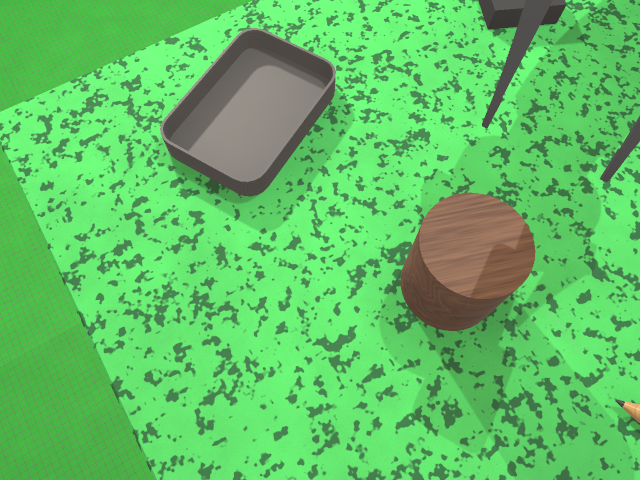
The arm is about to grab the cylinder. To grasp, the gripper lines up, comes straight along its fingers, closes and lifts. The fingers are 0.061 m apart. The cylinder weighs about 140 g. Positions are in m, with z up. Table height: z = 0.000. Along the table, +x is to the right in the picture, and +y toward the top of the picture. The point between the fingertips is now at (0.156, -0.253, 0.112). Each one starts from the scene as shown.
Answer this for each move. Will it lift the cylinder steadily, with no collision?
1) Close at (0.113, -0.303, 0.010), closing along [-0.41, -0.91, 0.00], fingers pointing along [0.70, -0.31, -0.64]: No
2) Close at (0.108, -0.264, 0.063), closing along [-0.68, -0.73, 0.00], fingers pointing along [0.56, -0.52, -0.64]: No
